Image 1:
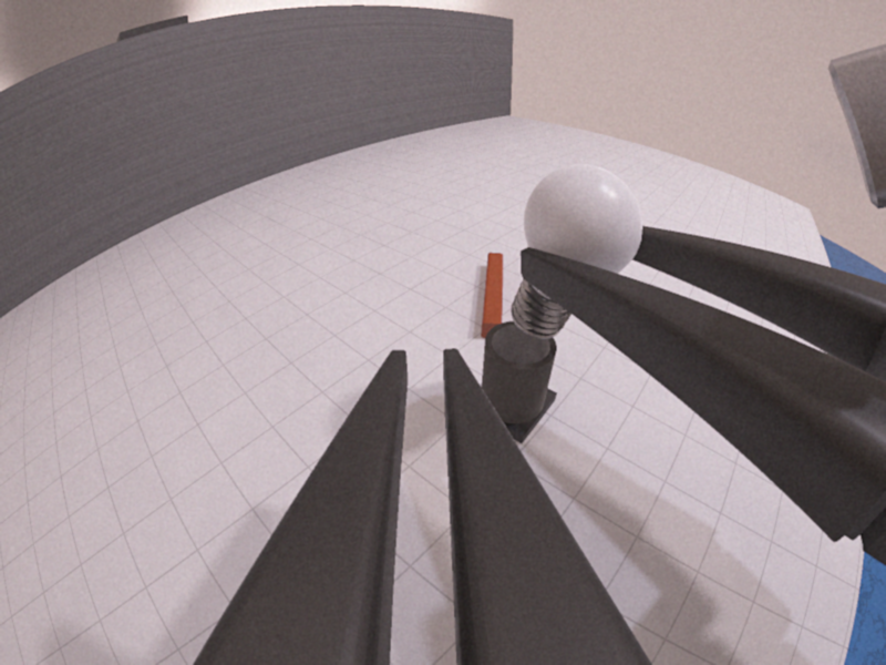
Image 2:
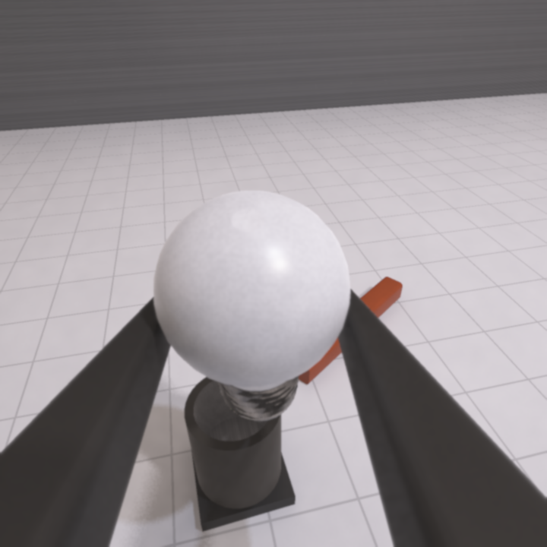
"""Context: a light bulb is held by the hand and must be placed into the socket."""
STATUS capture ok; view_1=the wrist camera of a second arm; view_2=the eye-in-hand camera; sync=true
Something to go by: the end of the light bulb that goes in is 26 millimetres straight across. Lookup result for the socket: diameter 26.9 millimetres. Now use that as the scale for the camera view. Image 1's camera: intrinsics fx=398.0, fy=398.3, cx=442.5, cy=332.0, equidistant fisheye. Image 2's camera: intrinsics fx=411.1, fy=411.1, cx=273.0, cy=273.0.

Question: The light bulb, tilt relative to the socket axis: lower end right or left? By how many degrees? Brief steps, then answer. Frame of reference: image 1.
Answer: Lower end at (536, 317)
50 mm back along its center line: (578, 232)
If it were straight, that would be at (551, 214)
The difference has a component of 28.7 px right
At about 2.63 px/mm, that's 28.7 / 2.63 = 10.9 mm
Its top leans asin(10.9 / 50) = 13° that way, so its lower end points left
So: left, 13 degrees
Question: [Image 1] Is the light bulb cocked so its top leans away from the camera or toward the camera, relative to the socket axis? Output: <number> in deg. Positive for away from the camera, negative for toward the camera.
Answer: -10
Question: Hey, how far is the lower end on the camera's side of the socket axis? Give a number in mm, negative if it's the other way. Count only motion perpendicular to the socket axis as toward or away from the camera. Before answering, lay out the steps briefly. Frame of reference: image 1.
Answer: Image 1: lower end at (536, 317), socket at (521, 343)
Image 2: lower end at (259, 384), socket at (233, 405)
Let g be the gap along the axis, d the offset away from image 1's camera, and s the offset to the right in image 1
s ≈ 5.2 mm
In image 1 it looks 12.6 mm out along the axis: 0.76 g + 0.65 d - 0.01 s = 12.6
In image 2 it looks 9.3 mm across the axis (right is positive): 0.87 d + 0.5 s = 9.3
Solving: g = 10.1 mm, d = 7.7 mm
So: -7.7
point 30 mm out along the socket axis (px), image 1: (528, 288)
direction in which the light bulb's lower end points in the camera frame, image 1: [-0.15, 0.60, 0.79]
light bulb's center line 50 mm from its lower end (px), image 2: (253, 298)
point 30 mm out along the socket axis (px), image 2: (226, 343)
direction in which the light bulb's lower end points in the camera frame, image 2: [0.00, 0.62, 0.79]
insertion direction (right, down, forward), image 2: [0.01, 0.81, 0.59]
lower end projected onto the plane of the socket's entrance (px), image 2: (260, 402)
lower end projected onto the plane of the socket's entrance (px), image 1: (533, 334)
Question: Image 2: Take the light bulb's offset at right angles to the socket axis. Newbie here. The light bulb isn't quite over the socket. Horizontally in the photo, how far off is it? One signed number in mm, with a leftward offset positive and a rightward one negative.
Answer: -9.3 mm
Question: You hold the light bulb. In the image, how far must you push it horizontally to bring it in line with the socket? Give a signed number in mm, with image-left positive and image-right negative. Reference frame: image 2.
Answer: +9.3 mm
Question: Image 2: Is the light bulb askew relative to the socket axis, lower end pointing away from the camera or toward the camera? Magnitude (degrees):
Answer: away, 16 degrees
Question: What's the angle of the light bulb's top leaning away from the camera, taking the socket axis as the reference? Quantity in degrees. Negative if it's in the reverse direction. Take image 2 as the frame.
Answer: -16
